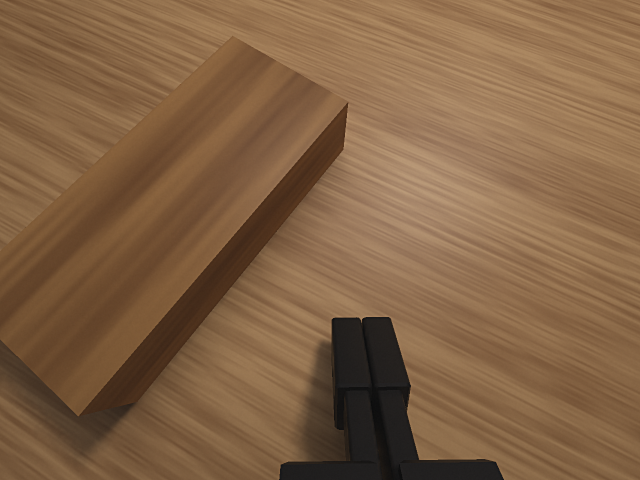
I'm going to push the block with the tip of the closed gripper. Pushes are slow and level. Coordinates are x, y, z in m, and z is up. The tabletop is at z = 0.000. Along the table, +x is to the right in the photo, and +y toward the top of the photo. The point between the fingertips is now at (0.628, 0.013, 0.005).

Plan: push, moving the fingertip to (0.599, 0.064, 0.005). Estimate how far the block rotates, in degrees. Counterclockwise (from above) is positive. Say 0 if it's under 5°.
26

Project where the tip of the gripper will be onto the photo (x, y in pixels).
(259, 168)

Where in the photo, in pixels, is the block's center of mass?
(188, 207)

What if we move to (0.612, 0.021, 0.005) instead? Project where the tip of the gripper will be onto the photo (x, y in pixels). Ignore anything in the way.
(298, 306)

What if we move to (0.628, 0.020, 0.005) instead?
(359, 311)
